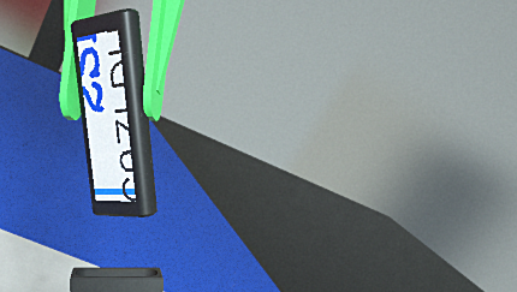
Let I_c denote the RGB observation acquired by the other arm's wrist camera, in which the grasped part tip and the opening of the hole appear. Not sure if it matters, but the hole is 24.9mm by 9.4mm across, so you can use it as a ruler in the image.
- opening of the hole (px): [116, 272]
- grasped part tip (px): [124, 214]
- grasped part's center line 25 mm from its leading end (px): [115, 132]
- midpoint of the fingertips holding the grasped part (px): [109, 118]
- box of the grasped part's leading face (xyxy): [96, 212, 154, 217]
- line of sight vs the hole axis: 75°
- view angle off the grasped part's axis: 80°
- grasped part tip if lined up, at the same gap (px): [116, 218]
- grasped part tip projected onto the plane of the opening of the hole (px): [124, 266]
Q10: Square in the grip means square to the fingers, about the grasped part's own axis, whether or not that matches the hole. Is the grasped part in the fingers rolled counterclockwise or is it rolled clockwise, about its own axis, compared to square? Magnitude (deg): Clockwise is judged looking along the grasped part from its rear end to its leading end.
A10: 20° clockwise
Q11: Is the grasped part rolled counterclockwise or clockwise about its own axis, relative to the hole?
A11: clockwise
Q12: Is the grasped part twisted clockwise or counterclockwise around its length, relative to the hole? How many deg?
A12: 39° clockwise
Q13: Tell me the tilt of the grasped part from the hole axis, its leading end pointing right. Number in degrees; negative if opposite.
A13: 6
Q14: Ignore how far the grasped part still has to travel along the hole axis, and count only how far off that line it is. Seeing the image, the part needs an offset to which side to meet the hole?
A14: The left
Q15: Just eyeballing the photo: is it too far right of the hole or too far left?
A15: It's too far right.
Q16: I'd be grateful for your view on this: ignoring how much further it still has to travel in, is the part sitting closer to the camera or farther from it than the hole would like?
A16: farther
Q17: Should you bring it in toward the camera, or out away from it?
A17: In toward the camera
